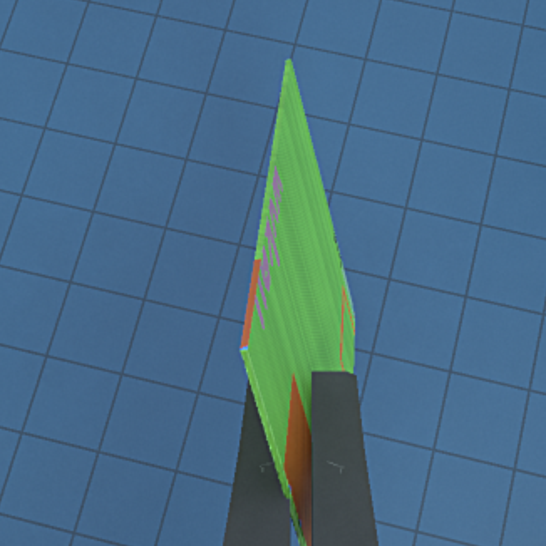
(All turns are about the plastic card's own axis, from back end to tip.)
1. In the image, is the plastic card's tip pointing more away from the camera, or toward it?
Away
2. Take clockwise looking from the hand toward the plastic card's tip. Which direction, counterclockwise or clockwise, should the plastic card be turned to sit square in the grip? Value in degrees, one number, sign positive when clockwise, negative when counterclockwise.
13.4
